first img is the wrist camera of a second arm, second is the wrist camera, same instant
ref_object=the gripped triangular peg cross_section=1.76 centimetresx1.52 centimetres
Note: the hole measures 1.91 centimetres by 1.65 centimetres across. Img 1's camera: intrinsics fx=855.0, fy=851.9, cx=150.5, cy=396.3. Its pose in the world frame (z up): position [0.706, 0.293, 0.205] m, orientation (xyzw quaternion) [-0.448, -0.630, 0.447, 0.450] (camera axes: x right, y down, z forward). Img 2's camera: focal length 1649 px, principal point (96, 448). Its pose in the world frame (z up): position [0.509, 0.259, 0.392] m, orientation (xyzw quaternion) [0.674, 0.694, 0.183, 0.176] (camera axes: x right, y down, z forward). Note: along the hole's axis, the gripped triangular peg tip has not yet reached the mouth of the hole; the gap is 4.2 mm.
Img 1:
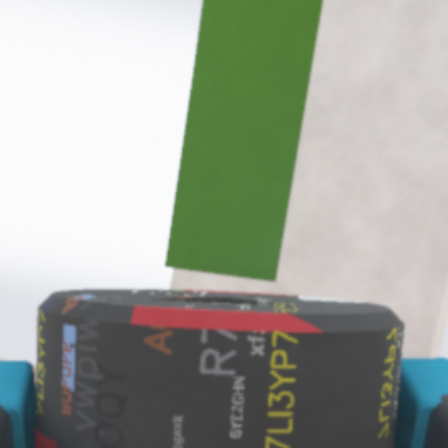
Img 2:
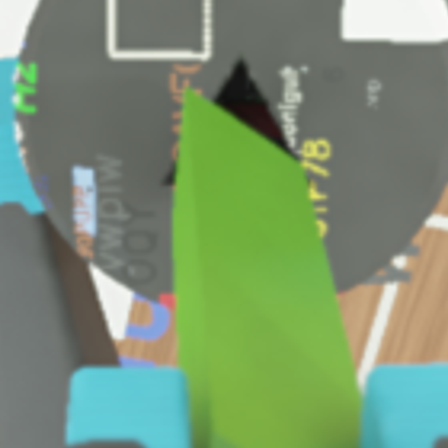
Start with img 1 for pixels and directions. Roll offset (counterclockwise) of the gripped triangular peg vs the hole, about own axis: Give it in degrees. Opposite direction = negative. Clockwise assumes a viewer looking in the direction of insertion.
24.6
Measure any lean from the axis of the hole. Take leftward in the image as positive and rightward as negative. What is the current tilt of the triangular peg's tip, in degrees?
5.8°
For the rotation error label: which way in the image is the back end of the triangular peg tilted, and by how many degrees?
Right, 5.8°
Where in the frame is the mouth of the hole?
(221, 300)
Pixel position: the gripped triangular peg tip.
(208, 272)
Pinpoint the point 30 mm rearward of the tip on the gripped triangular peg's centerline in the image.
(240, 64)
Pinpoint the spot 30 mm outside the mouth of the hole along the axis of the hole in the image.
(232, 93)
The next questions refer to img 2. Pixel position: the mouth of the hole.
(238, 145)
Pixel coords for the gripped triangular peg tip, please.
(220, 158)
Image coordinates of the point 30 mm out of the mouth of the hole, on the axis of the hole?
(224, 236)
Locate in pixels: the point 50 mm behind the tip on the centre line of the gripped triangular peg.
(241, 329)
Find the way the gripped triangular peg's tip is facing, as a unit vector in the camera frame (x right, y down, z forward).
[0.02, -0.48, 0.88]
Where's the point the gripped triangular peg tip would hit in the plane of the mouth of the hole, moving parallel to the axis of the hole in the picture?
(222, 147)
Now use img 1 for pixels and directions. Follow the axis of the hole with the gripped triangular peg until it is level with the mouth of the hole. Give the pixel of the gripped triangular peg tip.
(207, 299)
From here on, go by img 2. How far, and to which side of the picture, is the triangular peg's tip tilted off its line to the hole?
5.7° to the left
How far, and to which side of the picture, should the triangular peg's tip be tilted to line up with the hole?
5.7° to the right
